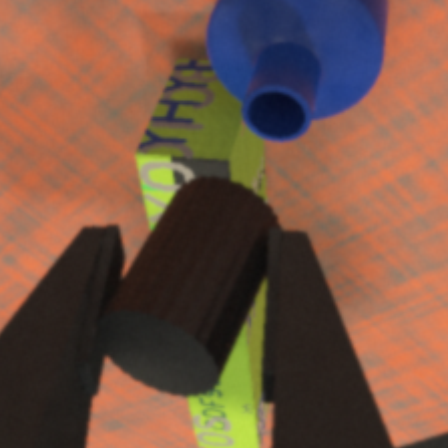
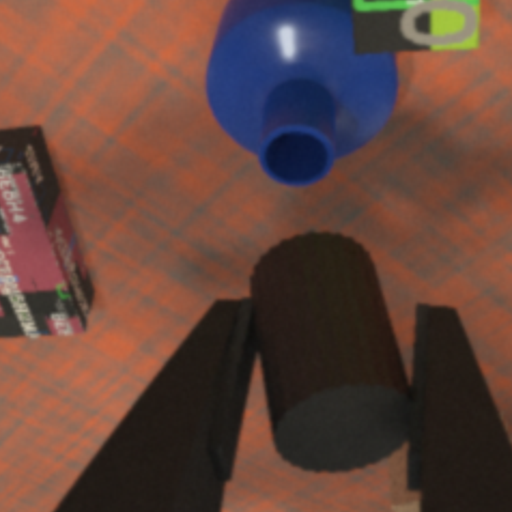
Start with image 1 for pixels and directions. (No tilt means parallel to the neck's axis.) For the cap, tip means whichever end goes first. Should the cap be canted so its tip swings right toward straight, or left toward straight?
Left
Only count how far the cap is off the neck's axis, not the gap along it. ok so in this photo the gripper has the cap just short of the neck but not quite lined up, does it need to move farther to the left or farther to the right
farther to the right
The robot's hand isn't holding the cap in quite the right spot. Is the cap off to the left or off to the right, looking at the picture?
It's off to the left.
